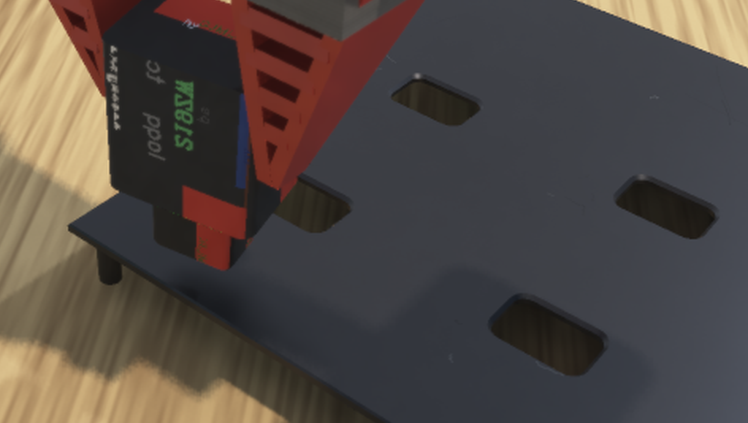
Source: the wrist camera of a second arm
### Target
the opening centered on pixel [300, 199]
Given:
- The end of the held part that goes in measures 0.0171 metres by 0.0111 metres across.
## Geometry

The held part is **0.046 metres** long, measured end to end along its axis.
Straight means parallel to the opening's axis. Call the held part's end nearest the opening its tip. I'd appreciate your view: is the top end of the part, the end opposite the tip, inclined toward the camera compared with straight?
Yes

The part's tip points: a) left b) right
a

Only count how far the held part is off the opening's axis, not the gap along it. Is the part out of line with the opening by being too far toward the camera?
Yes

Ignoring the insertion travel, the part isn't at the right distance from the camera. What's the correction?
Move it farther from the camera.

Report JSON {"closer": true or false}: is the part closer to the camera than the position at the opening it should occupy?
{"closer": true}

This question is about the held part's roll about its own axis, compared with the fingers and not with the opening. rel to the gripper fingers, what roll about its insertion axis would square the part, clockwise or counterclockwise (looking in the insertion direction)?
clockwise

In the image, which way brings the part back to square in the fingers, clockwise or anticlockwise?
clockwise

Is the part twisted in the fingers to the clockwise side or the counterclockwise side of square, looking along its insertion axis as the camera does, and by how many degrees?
the counterclockwise side, 12 degrees

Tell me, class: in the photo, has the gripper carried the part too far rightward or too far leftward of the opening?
It has carried it too far leftward.

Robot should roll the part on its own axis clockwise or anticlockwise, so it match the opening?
clockwise

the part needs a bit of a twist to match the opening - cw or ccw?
cw

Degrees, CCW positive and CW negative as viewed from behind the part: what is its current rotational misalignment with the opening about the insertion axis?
13°
